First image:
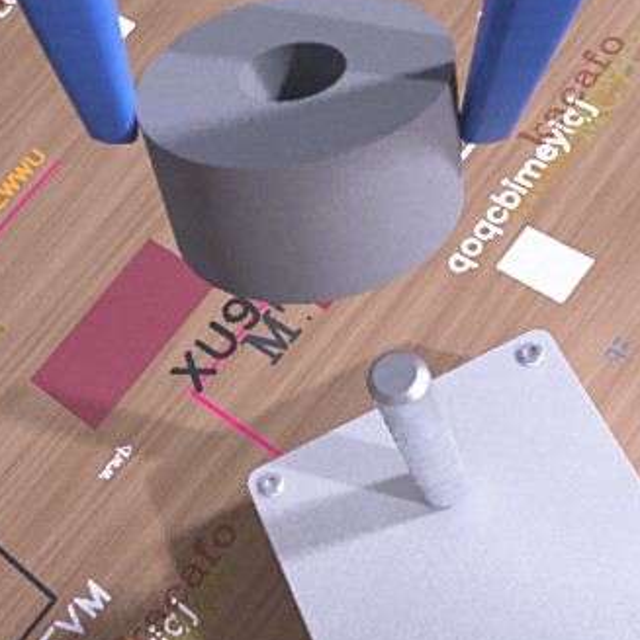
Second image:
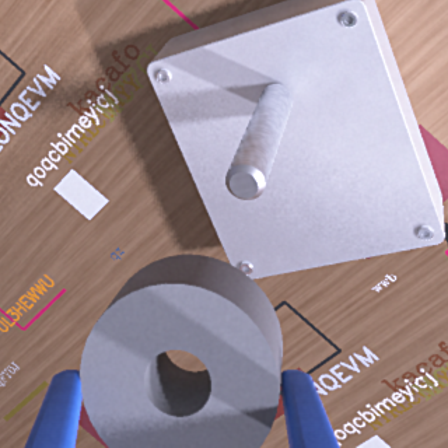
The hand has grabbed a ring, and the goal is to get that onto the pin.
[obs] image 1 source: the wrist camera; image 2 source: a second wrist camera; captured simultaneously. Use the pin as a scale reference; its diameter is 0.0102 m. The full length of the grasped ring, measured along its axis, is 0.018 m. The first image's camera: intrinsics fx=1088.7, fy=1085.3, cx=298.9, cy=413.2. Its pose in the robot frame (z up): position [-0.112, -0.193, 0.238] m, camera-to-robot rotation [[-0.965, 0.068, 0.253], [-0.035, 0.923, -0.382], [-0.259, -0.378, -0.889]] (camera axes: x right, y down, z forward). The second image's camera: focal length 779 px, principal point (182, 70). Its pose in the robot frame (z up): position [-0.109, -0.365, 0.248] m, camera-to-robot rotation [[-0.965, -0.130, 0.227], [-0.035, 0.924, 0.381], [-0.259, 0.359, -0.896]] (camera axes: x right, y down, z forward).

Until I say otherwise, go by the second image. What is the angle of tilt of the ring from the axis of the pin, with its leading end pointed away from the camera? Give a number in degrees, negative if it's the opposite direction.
+20
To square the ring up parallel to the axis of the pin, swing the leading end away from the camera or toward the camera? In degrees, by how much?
Toward, 20 degrees
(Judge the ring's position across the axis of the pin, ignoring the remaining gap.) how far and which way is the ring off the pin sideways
2 mm right
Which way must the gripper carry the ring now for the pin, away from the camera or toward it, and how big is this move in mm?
Toward the camera, 3 mm.
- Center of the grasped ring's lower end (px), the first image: (317, 207)
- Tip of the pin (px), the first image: (395, 374)
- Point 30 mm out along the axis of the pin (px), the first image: (355, 284)
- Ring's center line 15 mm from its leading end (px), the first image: (296, 93)
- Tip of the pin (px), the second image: (243, 185)
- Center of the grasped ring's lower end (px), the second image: (193, 341)
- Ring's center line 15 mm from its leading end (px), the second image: (180, 376)
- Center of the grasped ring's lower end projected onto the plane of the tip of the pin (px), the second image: (246, 196)
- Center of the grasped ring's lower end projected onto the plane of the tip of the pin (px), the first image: (400, 391)
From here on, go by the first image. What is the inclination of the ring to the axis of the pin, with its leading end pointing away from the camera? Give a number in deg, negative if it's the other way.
-16
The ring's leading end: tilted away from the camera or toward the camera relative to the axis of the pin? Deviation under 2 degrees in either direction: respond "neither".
Toward
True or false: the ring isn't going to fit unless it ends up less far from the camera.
False
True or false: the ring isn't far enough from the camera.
True
